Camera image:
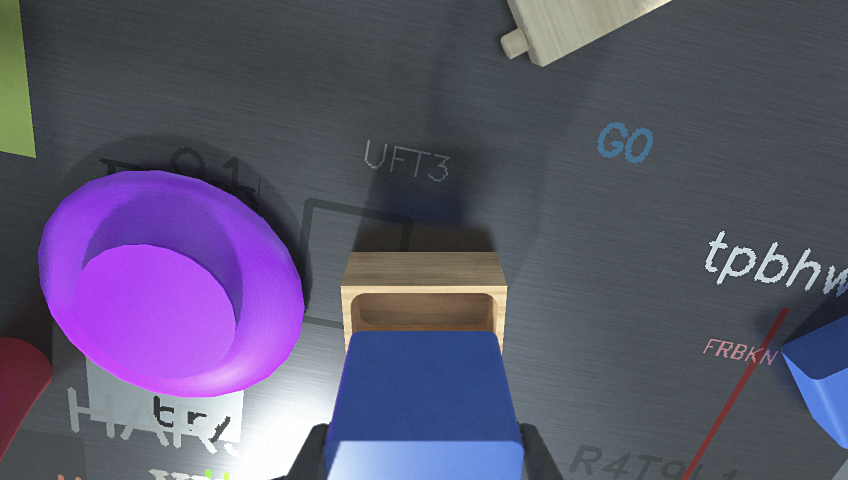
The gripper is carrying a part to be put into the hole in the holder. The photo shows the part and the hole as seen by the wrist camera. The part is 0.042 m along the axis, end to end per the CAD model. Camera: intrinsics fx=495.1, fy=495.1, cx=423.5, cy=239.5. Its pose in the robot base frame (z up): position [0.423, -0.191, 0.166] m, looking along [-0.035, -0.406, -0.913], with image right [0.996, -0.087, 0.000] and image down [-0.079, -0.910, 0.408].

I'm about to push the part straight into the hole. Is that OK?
Yes. It's lined up and straight, so guide it straight in.
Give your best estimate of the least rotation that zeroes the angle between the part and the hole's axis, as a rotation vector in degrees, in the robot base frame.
[0, 0, 0]
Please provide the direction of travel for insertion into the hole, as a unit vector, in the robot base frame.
[0.00, 0.00, -1.00]
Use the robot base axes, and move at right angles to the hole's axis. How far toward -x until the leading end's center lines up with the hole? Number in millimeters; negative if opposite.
0.0
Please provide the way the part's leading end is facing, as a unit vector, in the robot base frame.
[0.00, 0.00, -1.00]
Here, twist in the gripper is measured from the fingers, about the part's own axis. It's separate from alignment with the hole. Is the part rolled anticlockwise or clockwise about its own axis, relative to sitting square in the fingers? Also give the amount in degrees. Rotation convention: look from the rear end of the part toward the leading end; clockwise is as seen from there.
0°
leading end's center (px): (423, 359)
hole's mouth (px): (423, 326)
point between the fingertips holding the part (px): (424, 432)
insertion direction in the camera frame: [0.00, -0.41, 0.91]
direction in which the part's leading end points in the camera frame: [0.00, -0.41, 0.91]
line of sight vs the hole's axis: 34°
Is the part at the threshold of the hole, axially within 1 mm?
no
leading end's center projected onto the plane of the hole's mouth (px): (423, 326)
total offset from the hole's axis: 0.0 mm
